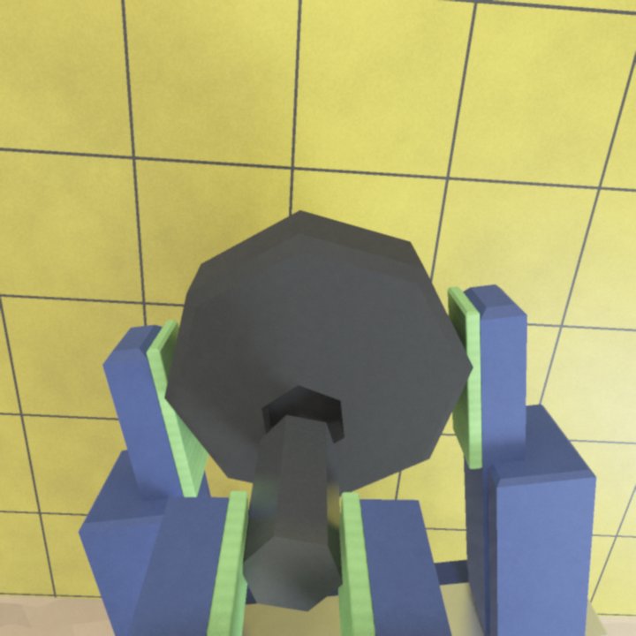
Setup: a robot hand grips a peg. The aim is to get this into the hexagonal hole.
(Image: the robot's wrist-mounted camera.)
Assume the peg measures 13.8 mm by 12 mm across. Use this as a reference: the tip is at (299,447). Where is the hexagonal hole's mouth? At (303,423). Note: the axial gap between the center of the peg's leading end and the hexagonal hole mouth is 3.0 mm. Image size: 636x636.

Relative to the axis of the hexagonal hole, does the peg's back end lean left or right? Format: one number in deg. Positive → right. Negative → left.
-1
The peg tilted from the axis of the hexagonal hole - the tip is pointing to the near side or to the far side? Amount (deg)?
Far side, 3 deg
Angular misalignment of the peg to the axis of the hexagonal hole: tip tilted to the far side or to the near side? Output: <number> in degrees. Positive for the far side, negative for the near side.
3
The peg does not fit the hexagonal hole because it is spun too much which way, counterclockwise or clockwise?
counterclockwise
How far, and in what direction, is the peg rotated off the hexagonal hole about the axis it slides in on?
12 degrees counterclockwise
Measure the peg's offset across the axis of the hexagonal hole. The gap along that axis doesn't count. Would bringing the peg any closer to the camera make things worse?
No
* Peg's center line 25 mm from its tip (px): (292,559)
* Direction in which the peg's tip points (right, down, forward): [0.01, -0.39, 0.92]
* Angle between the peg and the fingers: 4 deg
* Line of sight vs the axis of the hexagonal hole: 36 deg
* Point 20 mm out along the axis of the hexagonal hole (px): (302,505)
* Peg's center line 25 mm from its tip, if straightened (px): (296,565)
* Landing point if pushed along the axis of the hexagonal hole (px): (299,436)
